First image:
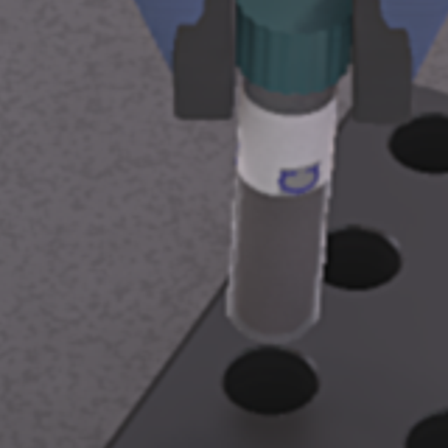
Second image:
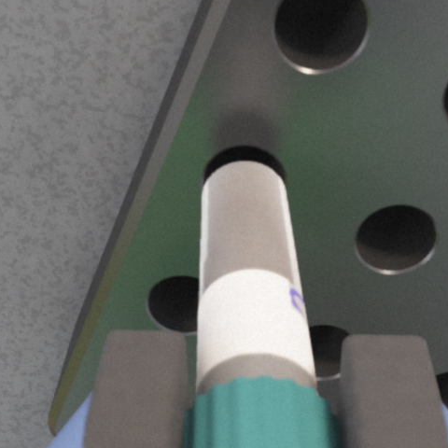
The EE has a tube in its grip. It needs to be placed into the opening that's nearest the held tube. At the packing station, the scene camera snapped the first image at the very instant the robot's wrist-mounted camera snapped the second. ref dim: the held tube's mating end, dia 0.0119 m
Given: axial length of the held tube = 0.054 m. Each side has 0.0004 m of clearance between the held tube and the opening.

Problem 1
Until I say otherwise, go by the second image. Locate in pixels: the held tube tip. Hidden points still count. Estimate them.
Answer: (243, 195)
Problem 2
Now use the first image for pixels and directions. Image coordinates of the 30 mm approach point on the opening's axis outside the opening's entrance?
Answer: (273, 210)
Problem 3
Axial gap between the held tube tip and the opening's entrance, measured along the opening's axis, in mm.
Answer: 8.8 mm
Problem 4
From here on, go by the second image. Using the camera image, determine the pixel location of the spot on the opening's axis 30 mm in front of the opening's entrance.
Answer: (242, 304)
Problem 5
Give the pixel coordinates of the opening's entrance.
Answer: (243, 183)
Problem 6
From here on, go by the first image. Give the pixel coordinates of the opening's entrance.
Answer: (270, 379)
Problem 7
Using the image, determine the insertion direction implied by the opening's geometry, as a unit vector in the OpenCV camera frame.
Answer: [0.00, 0.74, 0.67]
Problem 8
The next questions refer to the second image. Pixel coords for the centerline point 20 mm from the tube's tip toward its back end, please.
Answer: (249, 278)
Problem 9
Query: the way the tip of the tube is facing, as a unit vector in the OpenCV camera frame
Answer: [0.03, -0.56, 0.83]
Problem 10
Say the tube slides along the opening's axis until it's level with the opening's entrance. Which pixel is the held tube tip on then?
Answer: (244, 166)
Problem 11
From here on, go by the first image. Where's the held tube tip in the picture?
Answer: (272, 315)
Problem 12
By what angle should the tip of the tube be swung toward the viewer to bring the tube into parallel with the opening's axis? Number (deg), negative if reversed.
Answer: 0
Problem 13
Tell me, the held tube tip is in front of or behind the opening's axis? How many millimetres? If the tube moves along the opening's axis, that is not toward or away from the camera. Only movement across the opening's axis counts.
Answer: Behind, 3.1 mm
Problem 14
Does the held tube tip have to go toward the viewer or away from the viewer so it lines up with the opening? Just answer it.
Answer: Toward
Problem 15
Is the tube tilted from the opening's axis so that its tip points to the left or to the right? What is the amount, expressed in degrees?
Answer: Left, 2 deg
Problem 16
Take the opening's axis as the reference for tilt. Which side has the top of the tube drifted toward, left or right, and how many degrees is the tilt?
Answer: Right, 2°
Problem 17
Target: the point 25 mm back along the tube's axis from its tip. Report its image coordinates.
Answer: (283, 172)
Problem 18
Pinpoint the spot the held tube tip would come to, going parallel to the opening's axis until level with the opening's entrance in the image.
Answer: (271, 363)
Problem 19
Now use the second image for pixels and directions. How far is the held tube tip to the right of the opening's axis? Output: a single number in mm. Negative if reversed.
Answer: 0.0
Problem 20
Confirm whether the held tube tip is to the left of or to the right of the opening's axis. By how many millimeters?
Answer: 0.0 mm
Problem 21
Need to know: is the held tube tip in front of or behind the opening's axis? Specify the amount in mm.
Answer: In front, 3.1 mm
